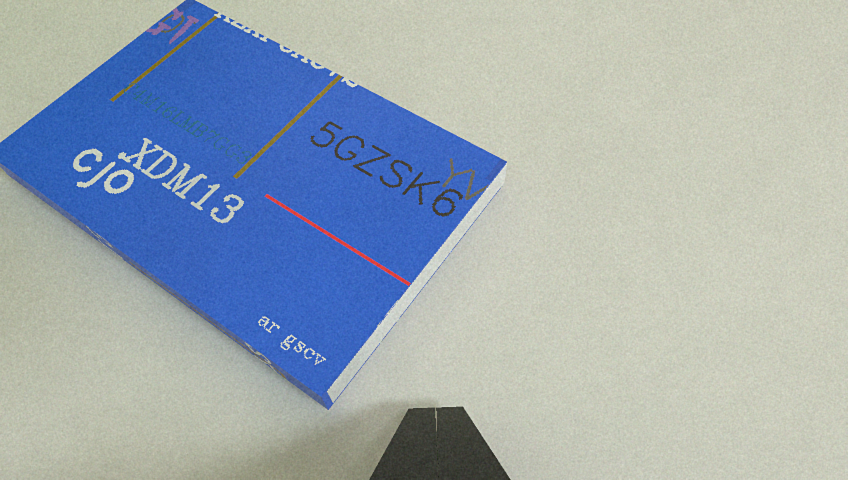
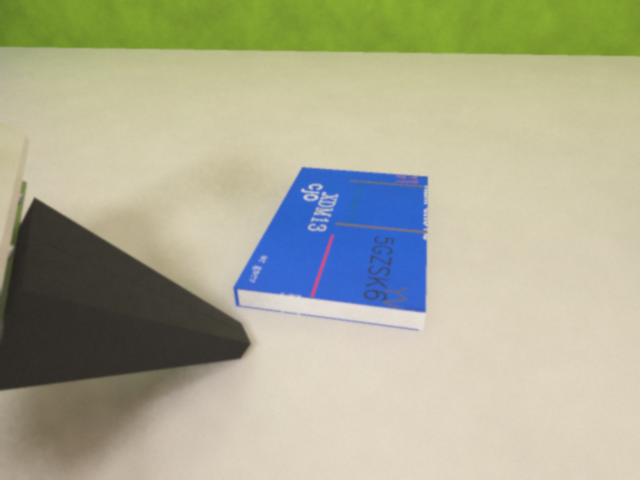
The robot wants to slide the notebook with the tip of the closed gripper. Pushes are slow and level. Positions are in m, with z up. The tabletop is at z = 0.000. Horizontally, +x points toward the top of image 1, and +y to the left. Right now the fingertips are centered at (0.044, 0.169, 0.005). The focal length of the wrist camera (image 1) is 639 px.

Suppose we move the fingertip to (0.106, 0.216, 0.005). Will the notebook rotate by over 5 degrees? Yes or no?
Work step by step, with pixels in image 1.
The push goes from (436, 418) to (283, 220).
In image 1, it goes mostly up.
The center of mass is at (247, 168).
The push's line passes through the center of mass.
Pushing up, through the center of mass, slides it with almost no turn.
Answer: No

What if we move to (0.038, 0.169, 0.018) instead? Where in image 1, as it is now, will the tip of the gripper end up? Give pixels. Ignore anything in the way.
(435, 427)
